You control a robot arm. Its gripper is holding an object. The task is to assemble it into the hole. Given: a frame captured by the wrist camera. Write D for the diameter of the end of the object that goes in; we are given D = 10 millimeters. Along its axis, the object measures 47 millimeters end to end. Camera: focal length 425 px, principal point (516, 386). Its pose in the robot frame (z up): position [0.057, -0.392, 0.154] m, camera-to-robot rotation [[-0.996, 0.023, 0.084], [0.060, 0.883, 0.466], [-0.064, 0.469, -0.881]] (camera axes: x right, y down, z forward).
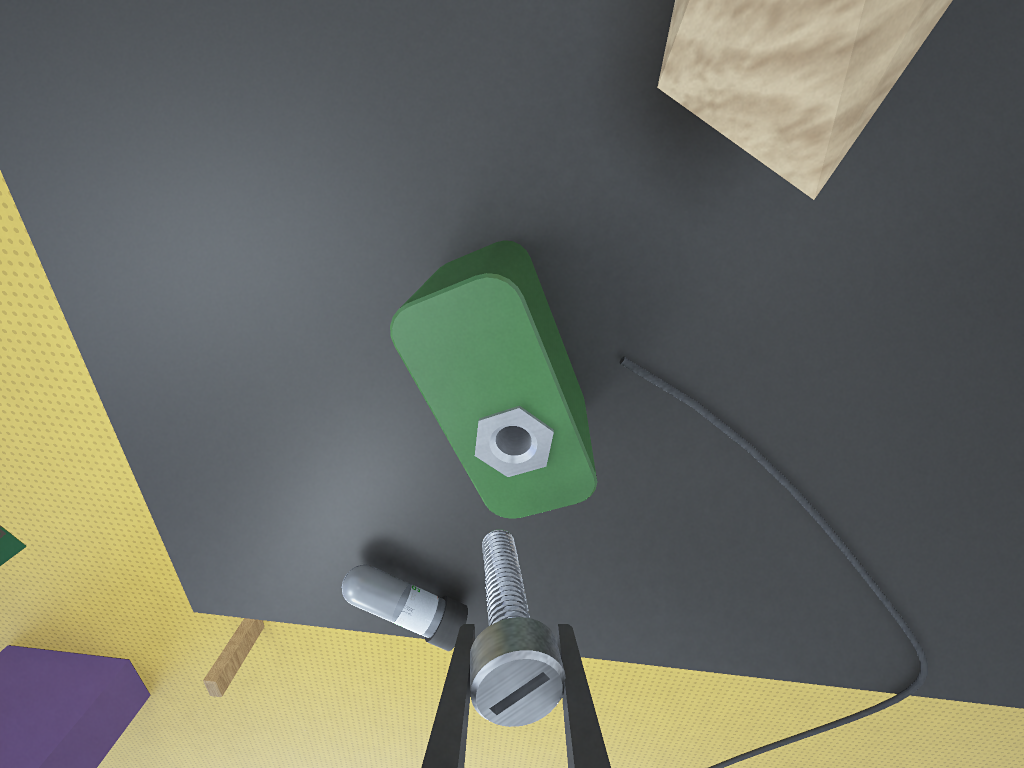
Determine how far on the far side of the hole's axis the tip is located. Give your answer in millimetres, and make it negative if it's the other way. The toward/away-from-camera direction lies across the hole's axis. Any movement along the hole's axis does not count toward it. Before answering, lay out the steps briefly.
Tip at (498, 542), hole at (513, 444)
Gap along the axis ≈ 13.1 mm
Pushed straight in, it lands at (502, 510)
Its miss has a component of 67.2 px farther from the camera
Scale that way ≈ 2.49 px/mm
Offset = 67.2 / 2.49 = 27.0 mm
Final answer: 27.0

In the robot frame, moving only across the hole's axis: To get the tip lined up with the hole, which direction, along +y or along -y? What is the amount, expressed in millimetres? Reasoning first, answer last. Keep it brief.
Move right ≈ 0.8 mm, along [-0.99, 0.16, 0.00]
Move farther from the camera ≈ -27.0 mm, along [0.16, 0.99, 0.00]
y: 0.8 × 0.16 + -27.0 × 0.99 = -26.6 mm
Final answer: -y, 26.6 mm

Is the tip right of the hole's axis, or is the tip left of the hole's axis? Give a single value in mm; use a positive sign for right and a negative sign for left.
-0.8

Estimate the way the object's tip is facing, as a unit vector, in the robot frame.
[0.20, 0.20, -0.96]

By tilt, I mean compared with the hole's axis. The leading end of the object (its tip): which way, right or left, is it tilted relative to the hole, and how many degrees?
Left, 10°

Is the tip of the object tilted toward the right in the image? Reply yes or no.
no

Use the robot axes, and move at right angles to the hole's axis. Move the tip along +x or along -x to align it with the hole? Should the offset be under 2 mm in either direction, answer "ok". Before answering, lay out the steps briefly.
Move right ≈ 0.8 mm, along [-0.99, 0.16, 0.00]
Move farther from the camera ≈ -27.0 mm, along [0.16, 0.99, 0.00]
x: 0.8 × -0.99 + -27.0 × 0.16 = -5.1 mm
Final answer: -x

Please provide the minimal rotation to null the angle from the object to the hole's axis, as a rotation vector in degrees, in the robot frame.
[-11, 12, 0]

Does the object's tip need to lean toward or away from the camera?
It needs to lean toward the camera.

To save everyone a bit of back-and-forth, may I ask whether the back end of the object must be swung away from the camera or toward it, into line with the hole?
Away

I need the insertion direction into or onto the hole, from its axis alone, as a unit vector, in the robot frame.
[0.00, 0.00, -1.00]
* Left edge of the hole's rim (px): (495, 442)
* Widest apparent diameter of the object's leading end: 32 px
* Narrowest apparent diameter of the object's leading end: 27 px
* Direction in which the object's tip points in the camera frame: [-0.13, -0.27, 0.95]
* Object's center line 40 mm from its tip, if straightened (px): (479, 689)
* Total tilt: 16°
